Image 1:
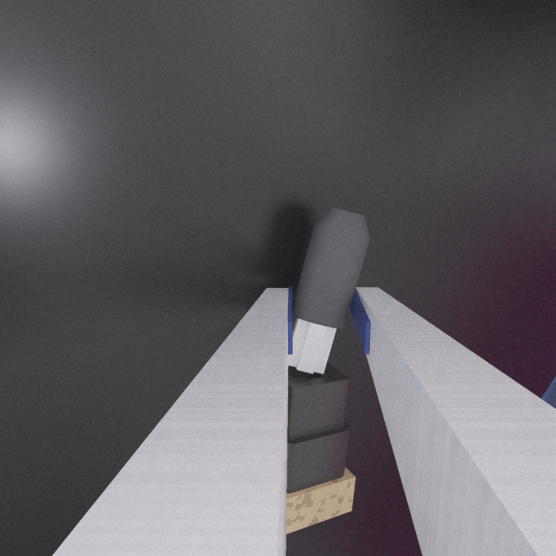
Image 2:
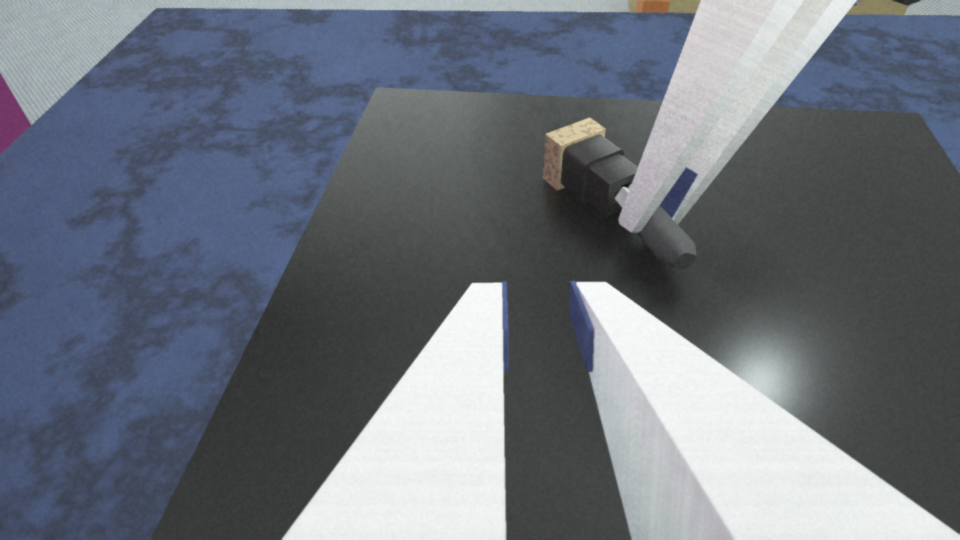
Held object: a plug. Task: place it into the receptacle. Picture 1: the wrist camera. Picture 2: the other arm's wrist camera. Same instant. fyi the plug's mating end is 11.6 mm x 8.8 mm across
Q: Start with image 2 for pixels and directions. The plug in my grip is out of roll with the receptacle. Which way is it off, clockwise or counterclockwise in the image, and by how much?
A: Clockwise, by 30.5°.
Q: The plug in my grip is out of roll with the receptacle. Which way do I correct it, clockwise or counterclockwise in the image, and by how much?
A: Counterclockwise, by 30.5°.
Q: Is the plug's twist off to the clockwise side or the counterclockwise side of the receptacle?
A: clockwise
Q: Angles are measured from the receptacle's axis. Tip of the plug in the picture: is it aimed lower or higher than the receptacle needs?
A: higher
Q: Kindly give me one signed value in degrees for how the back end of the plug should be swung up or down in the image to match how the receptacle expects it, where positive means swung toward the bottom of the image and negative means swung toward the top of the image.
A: -7.8°
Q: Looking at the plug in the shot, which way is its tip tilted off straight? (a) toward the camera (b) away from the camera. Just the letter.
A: b
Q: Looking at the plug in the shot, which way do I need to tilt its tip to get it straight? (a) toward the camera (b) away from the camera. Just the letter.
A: a
